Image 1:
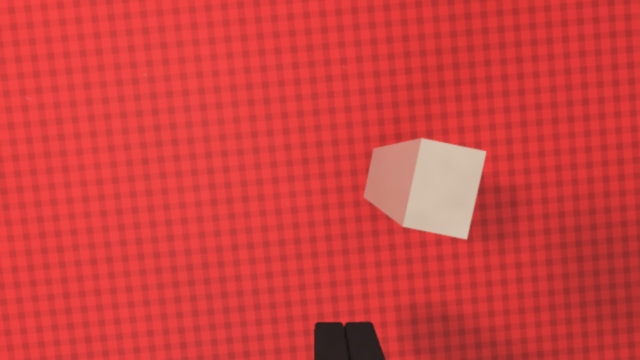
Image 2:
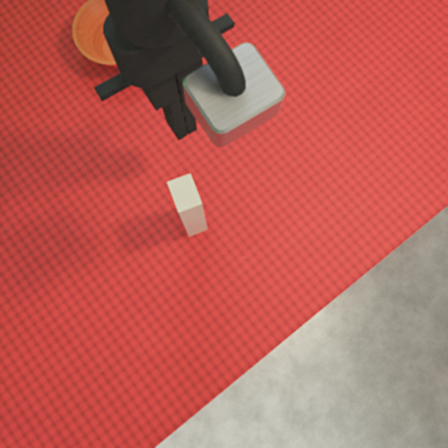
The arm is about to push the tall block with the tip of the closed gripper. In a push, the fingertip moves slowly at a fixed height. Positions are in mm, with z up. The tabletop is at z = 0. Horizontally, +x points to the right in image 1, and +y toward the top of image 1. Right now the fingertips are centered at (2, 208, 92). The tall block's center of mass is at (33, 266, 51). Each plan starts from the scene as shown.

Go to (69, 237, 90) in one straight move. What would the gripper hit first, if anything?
Nothing

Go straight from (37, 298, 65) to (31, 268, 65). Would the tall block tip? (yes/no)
yes

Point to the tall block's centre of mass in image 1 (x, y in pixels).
(406, 180)

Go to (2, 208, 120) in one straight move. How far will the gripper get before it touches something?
All the way

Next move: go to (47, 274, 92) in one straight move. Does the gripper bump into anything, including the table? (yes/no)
yes

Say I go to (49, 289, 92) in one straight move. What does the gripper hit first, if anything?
The tall block
